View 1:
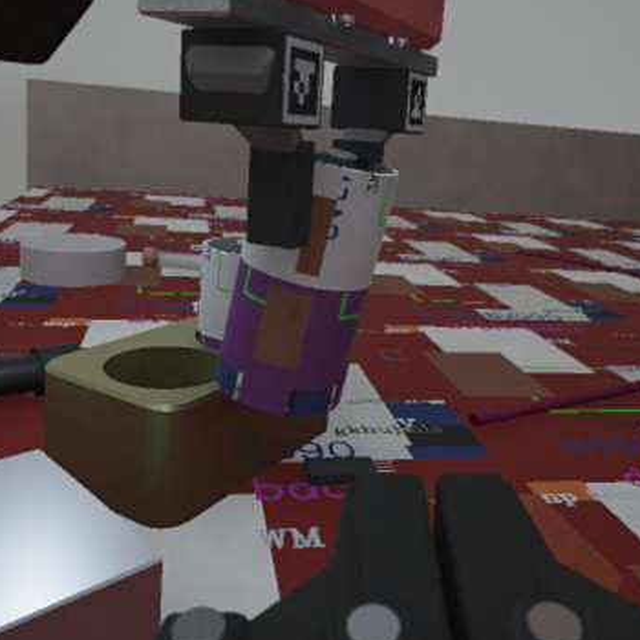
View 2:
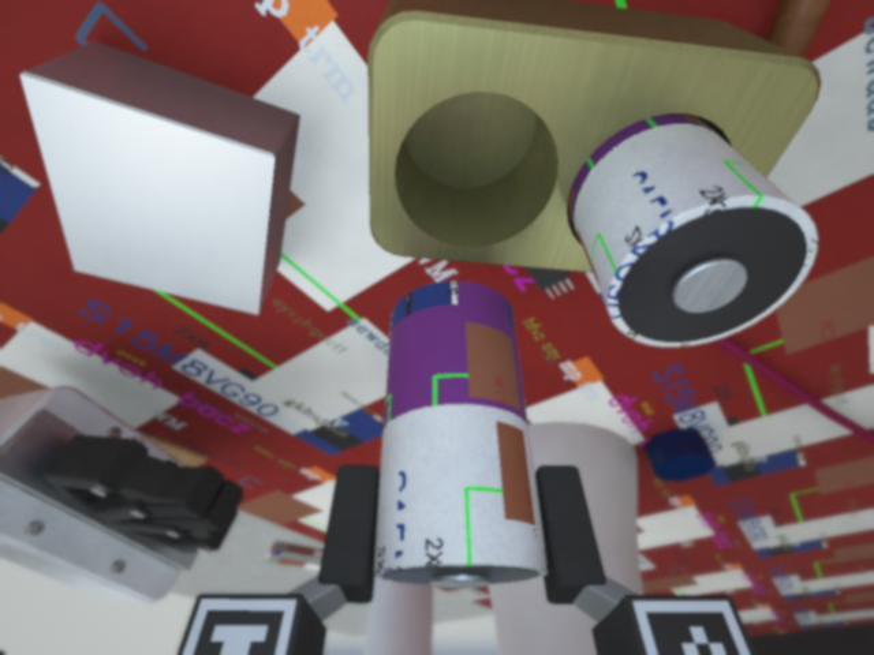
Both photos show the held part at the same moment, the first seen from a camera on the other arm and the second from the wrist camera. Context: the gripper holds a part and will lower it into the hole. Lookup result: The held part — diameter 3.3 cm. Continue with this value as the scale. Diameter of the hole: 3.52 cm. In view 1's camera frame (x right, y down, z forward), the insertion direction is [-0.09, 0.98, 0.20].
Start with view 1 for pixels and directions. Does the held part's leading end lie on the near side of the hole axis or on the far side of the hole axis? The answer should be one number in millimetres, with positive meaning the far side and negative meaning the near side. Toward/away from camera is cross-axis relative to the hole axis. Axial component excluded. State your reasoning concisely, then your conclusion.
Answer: View 1: tip at [278, 385], hole at [167, 365]
View 2: tip at [451, 320], hole at [475, 179]
Let g be the gap along the axis, d the offset away from view 1's camera, and s the offset to the right in view 1
s ≈ 30.1 mm
In view 1 it looks -5.0 mm out along the axis: 0.94 g + 0.35 d - 0.03 s = -5.0
In view 2 it looks -11.2 mm across the axis (right is positive): 0.93 d + 0.37 s = -11.2
Solving: g = 4.6 mm, d = -24.0 mm
Answer: -24.0

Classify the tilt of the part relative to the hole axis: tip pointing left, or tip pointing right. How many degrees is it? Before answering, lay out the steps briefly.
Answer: Tip at [278, 385]
50 mm back along its center line: [322, 200]
If it were straight, that would be at [292, 193]
The difference has a component of 29.1 px right
At about 4.09 px/mm, that's 29.1 / 4.09 = 7.1 mm
Its tail end leans asin(7.1 / 50) = 8° that way, so its tip points left
Answer: 8° left

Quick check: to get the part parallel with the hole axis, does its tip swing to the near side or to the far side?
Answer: near side
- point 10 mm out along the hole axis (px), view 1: [168, 332]
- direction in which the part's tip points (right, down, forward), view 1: [-0.24, 0.94, 0.25]
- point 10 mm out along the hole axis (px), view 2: [478, 202]
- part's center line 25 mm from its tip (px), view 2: [454, 404]
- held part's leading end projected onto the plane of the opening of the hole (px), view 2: [451, 309]
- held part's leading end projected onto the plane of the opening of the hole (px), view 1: [277, 401]

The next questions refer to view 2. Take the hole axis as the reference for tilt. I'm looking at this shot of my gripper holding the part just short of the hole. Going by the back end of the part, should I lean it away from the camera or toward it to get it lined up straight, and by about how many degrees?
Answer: Toward the camera, 9°
